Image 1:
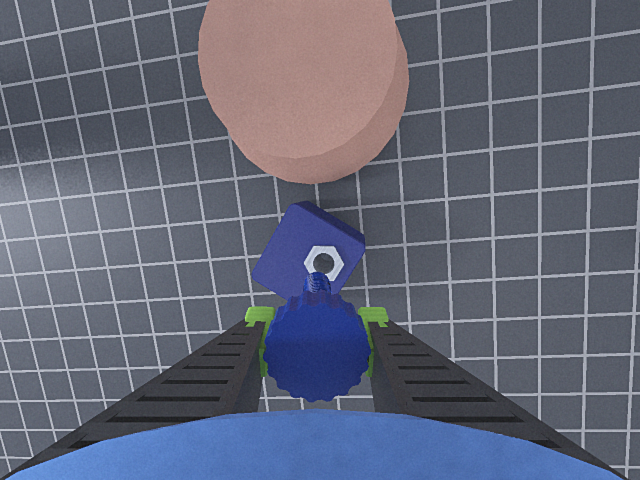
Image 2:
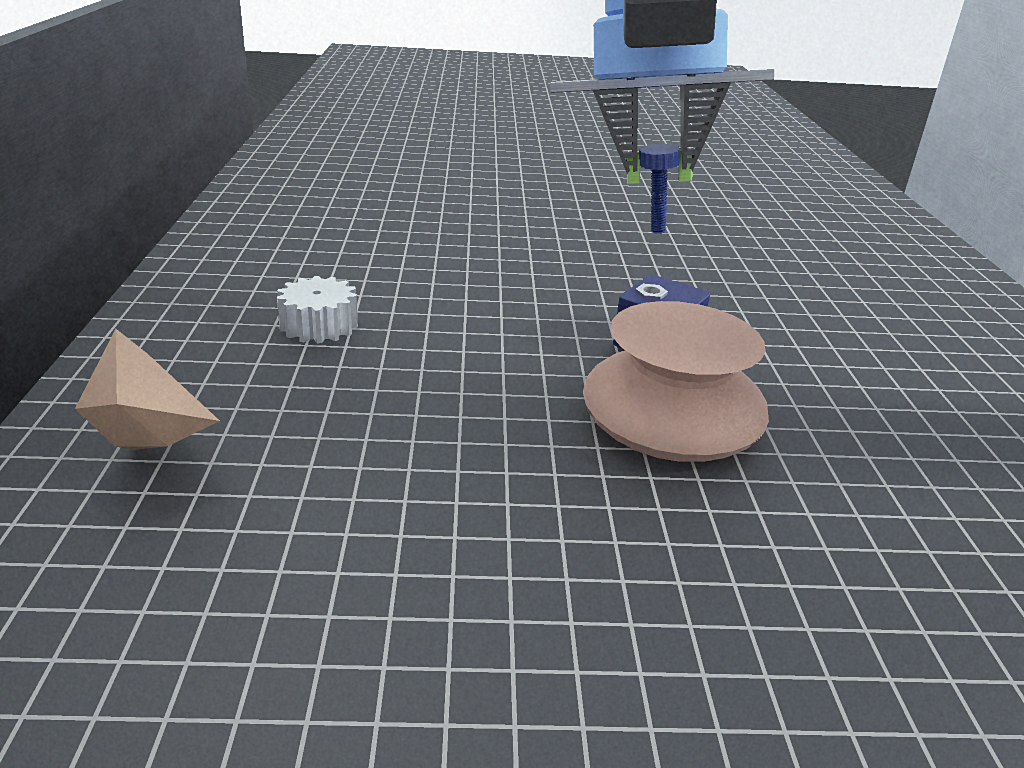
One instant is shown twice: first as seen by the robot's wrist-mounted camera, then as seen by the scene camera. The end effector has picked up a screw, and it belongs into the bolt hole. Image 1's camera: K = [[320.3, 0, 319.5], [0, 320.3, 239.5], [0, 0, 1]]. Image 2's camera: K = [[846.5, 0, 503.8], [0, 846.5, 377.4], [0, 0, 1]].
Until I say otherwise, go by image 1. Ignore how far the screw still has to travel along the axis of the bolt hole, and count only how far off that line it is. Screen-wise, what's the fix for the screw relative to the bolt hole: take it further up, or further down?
Take it further down on the screen.
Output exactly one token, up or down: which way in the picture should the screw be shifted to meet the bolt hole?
down
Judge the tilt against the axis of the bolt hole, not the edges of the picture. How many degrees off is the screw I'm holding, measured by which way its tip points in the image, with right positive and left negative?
-7.5°
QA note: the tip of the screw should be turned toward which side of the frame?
Right
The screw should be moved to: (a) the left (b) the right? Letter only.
a
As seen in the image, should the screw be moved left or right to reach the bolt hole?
Left
